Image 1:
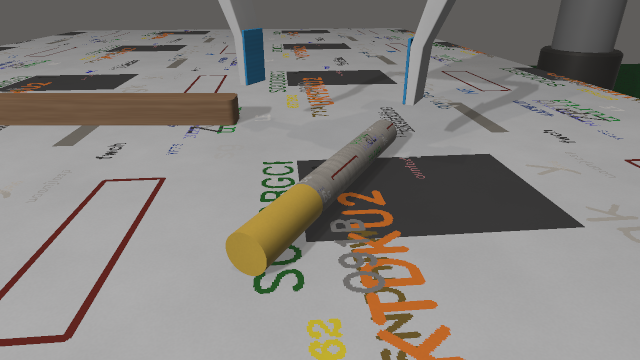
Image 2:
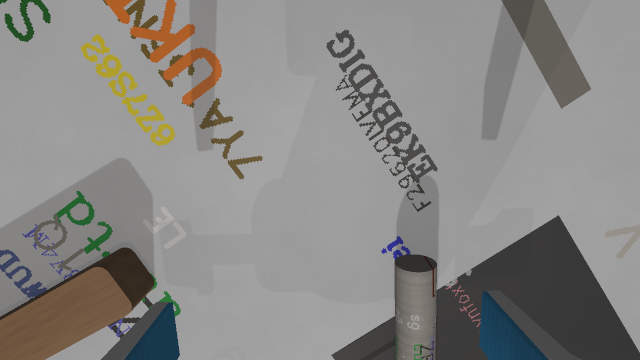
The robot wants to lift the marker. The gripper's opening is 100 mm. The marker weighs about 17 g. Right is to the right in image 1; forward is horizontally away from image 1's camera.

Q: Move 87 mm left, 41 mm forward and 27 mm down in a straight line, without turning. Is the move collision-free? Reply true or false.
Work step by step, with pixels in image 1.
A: Path of the gripper's tip: (325, 90) to (203, 115)
Height above the table: 31 mm to 5 mm
After 52 mm, a finger hits the hammer at (188, 98).
Answer: false
